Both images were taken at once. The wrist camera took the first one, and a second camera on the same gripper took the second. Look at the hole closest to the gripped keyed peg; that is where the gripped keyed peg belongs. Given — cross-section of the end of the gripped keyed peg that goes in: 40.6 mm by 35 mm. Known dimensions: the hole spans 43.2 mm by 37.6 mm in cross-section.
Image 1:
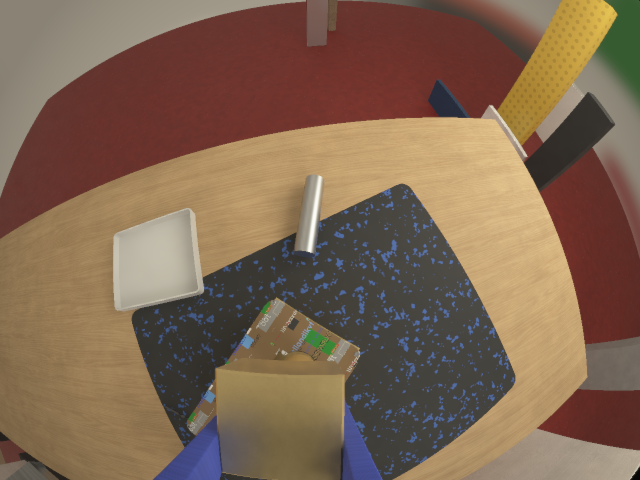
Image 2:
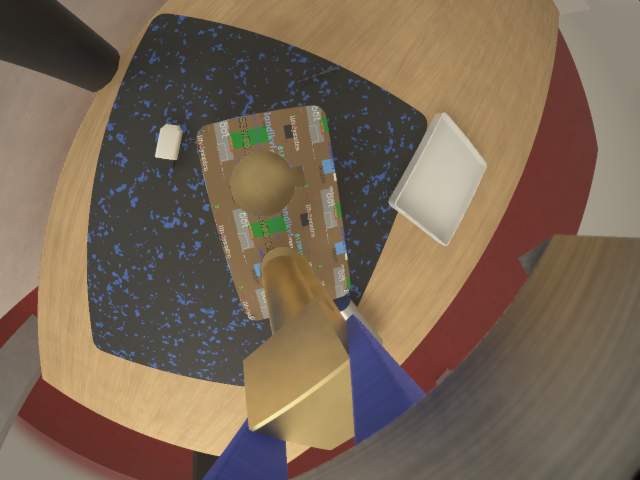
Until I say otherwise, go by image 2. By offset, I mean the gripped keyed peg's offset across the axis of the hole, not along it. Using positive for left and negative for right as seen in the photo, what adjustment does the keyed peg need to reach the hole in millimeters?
-2 mm
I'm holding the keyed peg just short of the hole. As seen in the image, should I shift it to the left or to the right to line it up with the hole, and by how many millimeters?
To the right, 2 mm
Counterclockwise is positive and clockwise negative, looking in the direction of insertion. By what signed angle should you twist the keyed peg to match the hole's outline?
-32.2°
